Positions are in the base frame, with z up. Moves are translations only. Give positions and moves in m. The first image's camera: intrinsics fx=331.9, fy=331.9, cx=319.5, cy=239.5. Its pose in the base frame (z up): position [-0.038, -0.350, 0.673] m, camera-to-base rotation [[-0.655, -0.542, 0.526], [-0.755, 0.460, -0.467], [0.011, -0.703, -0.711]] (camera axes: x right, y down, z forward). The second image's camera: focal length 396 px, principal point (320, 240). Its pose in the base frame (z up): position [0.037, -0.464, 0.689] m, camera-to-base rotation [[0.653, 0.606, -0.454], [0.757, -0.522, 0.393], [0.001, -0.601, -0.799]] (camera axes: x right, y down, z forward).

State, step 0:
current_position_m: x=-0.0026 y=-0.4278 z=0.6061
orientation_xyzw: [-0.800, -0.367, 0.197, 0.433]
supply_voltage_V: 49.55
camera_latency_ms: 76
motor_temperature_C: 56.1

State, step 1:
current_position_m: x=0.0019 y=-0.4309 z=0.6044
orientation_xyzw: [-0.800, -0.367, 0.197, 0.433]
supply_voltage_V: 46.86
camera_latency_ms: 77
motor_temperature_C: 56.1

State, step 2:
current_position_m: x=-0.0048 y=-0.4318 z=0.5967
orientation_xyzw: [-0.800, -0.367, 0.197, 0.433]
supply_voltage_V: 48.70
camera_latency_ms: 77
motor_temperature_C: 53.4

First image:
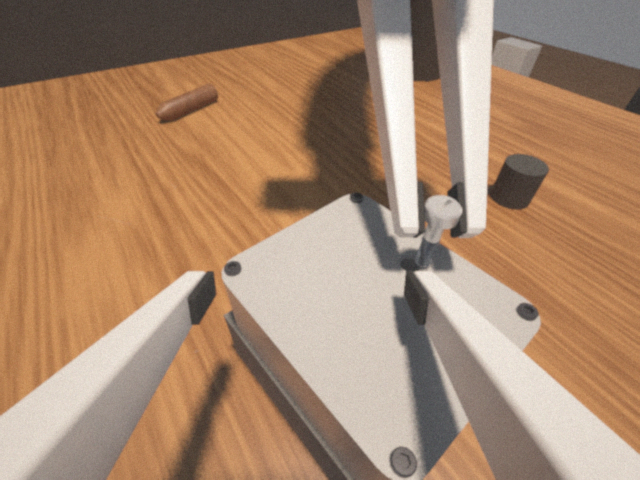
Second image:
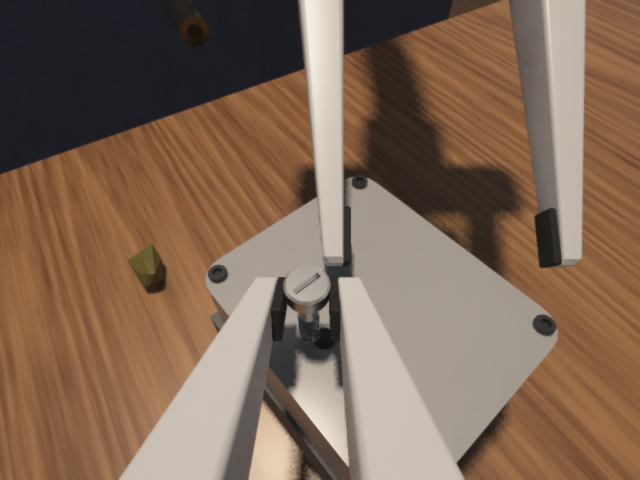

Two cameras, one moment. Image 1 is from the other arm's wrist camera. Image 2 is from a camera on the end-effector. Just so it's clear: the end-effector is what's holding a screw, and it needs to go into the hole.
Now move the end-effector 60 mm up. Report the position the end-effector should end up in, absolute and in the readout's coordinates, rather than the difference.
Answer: x=-0.0048 y=-0.4318 z=0.6567
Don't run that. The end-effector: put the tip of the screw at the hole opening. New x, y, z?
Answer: x=-0.0018 y=-0.4285 z=0.5952
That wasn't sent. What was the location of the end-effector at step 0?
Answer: x=-0.0026 y=-0.4278 z=0.6061
